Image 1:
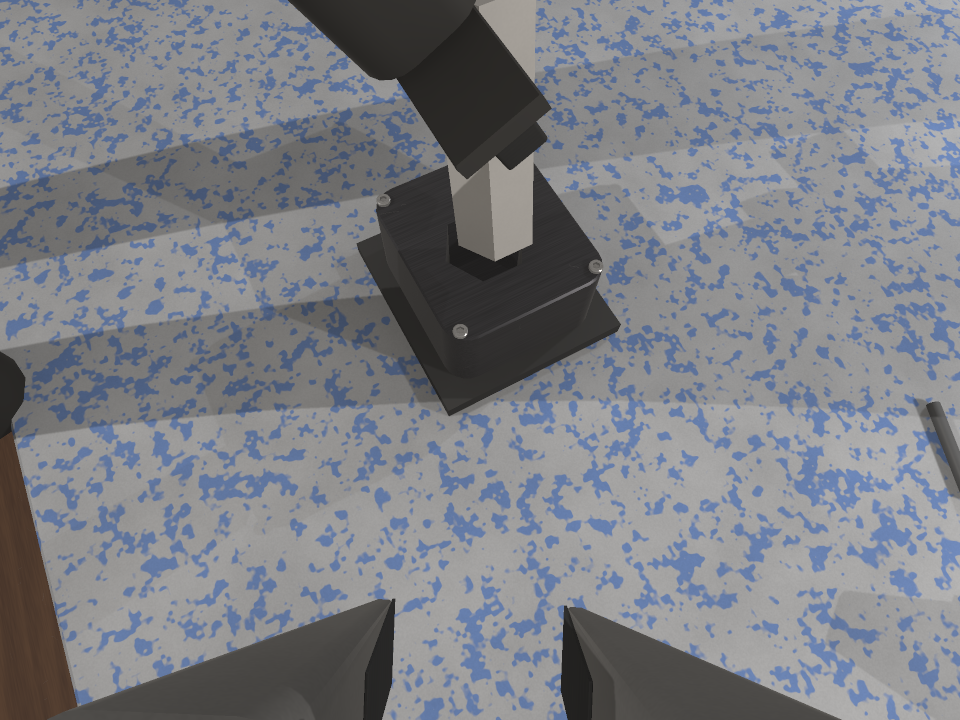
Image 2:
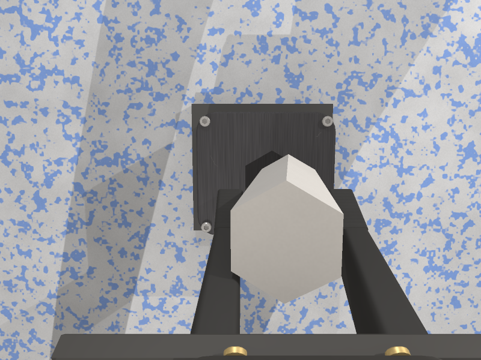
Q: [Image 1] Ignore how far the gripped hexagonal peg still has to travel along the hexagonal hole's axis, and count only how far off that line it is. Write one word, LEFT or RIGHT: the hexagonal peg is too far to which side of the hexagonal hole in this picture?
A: RIGHT
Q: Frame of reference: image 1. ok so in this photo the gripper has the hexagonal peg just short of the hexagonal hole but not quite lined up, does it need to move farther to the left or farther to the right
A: farther to the left
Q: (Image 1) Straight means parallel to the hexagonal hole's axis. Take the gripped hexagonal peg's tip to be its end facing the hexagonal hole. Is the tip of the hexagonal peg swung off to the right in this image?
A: Yes.
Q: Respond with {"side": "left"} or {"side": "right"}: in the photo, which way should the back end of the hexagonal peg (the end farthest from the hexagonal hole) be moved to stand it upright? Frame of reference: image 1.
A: {"side": "right"}
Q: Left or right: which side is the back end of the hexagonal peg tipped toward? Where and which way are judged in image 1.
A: Left
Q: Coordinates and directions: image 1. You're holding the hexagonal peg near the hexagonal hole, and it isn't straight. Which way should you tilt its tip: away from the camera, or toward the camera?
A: away
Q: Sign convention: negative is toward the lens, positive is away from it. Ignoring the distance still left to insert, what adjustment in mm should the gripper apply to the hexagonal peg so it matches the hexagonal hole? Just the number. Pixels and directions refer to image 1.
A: 5.6
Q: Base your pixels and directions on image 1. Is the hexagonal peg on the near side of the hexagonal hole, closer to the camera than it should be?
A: Yes
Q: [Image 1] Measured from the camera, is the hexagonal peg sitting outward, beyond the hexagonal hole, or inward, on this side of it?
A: Inward
